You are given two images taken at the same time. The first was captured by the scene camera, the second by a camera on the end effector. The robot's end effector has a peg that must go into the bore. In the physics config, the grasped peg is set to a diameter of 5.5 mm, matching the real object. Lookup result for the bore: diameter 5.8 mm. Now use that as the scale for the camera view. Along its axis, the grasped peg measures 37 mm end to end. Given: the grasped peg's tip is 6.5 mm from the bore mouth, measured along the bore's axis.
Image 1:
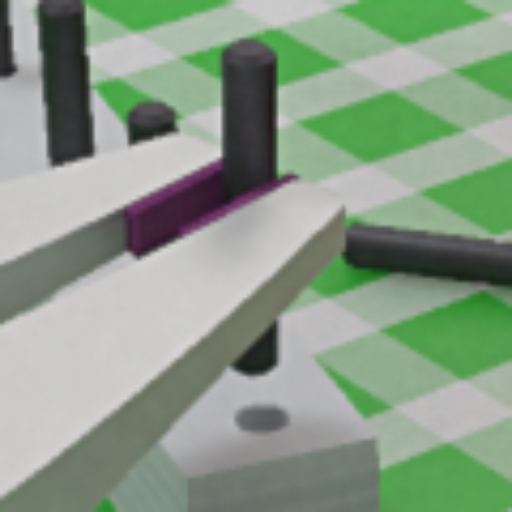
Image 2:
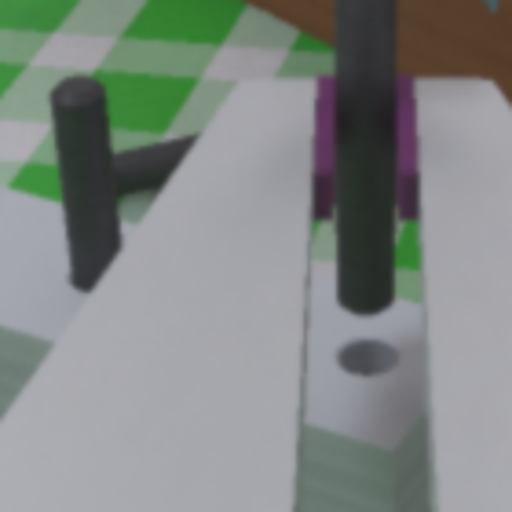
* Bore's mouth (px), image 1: (262, 417)
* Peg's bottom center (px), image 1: (253, 367)
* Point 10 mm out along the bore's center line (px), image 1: (258, 333)
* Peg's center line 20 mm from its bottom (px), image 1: (250, 196)
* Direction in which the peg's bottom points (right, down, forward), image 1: [-0.07, 0.83, 0.55]
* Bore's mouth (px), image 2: (368, 355)
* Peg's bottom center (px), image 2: (365, 304)
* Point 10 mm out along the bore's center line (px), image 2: (364, 266)
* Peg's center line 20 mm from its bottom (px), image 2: (365, 116)
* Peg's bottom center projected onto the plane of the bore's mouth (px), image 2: (368, 362)
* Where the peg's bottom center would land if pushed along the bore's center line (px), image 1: (255, 421)
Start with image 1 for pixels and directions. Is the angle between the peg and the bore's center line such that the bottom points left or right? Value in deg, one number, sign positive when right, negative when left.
-1.7
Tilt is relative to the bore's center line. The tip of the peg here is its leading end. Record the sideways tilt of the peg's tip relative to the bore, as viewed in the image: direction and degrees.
Left, 1.7°
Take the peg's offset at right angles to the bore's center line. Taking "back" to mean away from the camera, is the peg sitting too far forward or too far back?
too far forward
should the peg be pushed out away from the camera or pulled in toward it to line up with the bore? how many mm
pushed out away from the camera, 0.8 mm
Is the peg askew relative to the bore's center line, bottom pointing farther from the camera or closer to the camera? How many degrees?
1.4° farther
